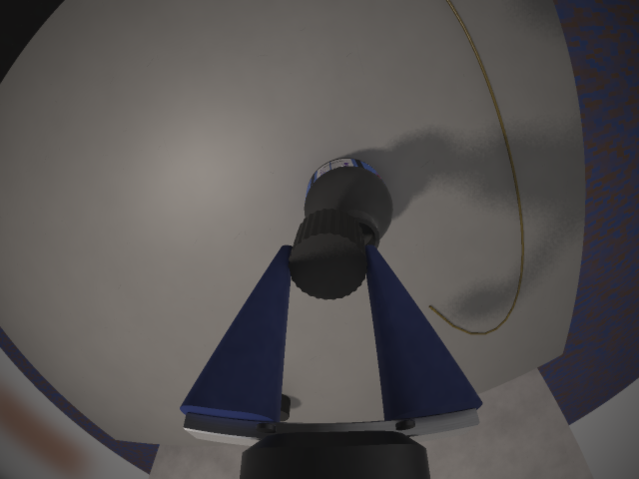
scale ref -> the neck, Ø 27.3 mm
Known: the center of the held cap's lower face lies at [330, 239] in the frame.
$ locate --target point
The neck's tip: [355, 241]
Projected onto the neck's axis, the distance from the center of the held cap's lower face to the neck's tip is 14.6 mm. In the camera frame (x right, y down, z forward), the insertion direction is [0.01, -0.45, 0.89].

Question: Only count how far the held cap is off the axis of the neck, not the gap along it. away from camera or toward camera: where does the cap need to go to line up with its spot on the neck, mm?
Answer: away from camera, 10.4 mm

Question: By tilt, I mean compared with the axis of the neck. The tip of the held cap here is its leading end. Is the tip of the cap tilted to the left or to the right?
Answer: The tip is tilted to the right.
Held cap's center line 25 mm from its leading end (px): [327, 267]
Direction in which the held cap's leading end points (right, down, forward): [0.07, -0.46, 0.89]
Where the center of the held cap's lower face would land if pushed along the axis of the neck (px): [329, 227]
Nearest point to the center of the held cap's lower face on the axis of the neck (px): [358, 254]
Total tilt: 3°
